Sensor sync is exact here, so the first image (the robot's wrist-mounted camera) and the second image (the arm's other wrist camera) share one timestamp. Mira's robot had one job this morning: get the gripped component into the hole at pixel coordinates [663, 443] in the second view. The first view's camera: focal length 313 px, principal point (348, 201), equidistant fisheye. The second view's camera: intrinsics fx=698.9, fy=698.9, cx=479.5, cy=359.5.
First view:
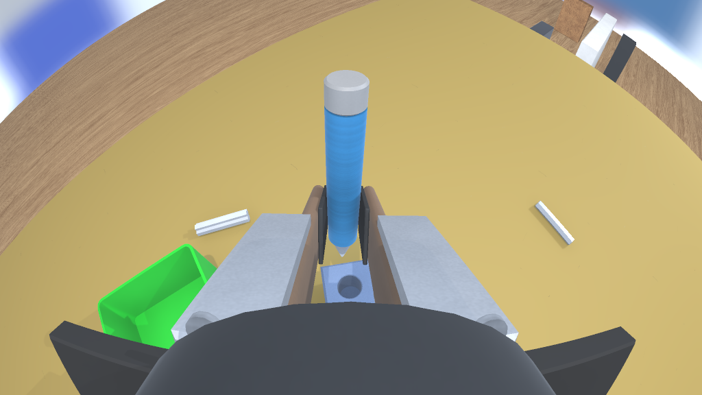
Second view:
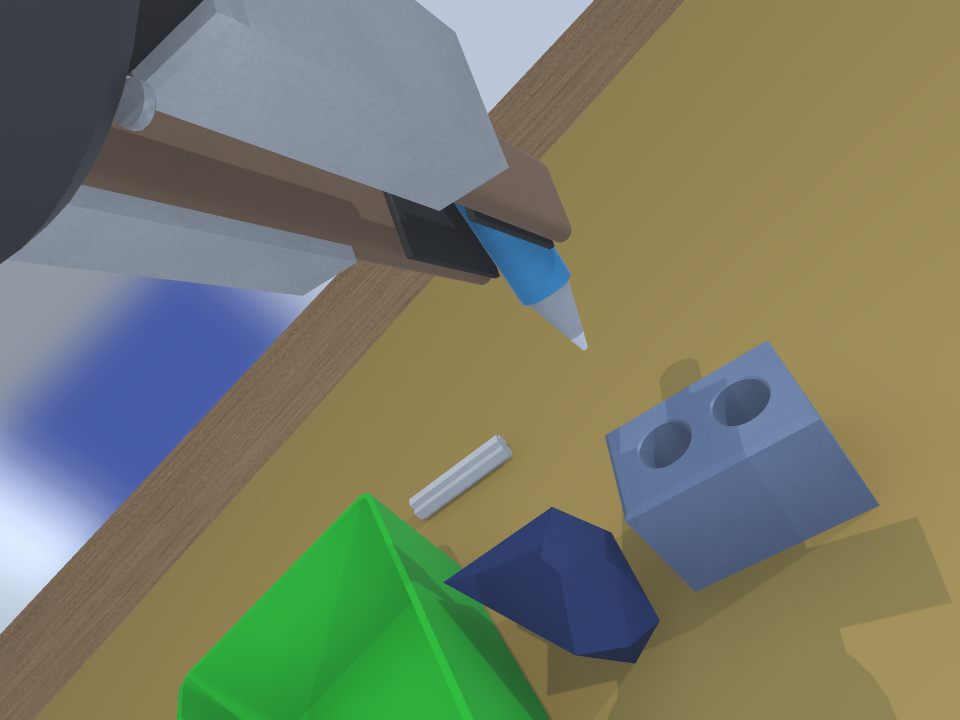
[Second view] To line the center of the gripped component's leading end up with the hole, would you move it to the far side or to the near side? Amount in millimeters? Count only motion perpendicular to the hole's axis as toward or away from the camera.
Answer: Near side, 9.9 mm
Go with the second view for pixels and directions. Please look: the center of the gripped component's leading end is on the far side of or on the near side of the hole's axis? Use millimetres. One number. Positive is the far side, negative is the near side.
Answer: 9.9
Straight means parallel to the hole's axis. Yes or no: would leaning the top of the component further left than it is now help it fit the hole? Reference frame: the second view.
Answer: yes
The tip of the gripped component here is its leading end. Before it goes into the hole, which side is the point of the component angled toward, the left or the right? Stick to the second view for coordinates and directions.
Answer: It's angled toward the left.
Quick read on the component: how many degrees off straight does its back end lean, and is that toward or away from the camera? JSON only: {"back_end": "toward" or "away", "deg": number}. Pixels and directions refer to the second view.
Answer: {"back_end": "away", "deg": 8}
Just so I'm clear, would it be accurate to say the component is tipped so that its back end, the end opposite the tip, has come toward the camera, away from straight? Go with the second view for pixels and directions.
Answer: No
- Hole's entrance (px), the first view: (349, 286)
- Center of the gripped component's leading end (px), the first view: (342, 255)
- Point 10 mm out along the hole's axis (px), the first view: (348, 282)
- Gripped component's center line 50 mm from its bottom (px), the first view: (343, 202)
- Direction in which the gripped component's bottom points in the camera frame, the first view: [-0.03, 0.66, 0.75]
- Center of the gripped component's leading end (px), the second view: (585, 348)
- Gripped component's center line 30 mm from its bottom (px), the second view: (531, 265)
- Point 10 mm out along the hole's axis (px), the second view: (646, 423)
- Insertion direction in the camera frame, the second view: [0.63, 0.64, 0.43]
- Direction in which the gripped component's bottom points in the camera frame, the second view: [0.55, 0.77, 0.32]
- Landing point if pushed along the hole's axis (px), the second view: (652, 425)
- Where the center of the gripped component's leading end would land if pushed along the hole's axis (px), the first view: (344, 274)
